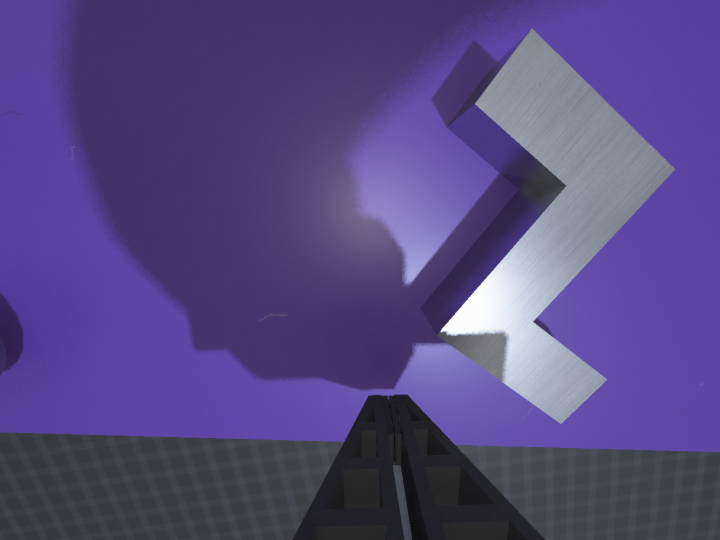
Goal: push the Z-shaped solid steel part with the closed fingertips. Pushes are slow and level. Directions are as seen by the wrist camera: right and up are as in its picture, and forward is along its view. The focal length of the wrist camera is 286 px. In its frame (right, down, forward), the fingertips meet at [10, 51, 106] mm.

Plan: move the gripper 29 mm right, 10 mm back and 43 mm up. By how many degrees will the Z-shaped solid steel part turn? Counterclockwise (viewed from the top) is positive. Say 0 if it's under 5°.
0

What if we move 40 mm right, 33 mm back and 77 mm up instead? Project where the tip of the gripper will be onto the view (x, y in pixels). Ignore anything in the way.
[556, 168]

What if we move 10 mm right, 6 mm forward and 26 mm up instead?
[412, 335]

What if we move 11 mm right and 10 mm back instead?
[424, 422]

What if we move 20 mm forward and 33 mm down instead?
[383, 461]
